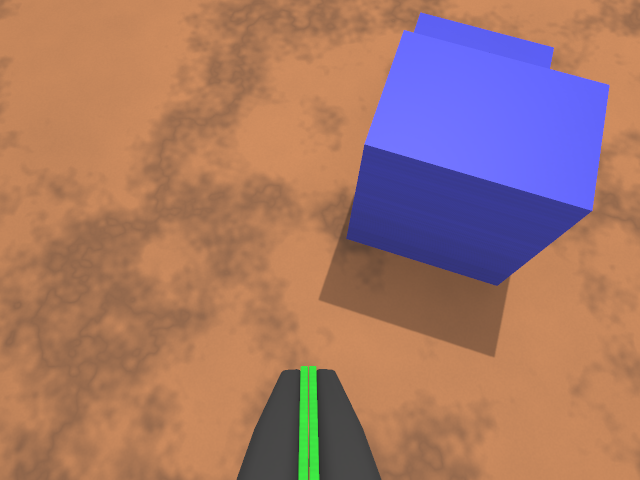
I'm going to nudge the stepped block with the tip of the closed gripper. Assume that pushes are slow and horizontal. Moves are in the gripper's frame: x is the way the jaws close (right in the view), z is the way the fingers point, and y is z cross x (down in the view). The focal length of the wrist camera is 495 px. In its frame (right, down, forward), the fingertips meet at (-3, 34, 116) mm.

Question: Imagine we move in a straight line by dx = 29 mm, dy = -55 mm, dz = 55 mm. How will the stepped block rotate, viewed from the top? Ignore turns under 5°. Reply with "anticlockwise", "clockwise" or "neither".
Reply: clockwise

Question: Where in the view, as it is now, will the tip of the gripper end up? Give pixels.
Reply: (407, 107)

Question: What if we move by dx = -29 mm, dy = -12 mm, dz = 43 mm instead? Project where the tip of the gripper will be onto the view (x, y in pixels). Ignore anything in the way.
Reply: (211, 260)

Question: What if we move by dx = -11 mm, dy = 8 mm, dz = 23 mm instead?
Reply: (270, 352)

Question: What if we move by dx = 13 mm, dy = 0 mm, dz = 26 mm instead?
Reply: (352, 323)

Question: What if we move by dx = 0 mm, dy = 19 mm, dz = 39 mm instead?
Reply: (308, 352)

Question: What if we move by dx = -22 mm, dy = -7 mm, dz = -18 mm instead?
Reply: (198, 419)

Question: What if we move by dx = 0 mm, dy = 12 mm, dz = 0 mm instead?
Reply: (308, 423)
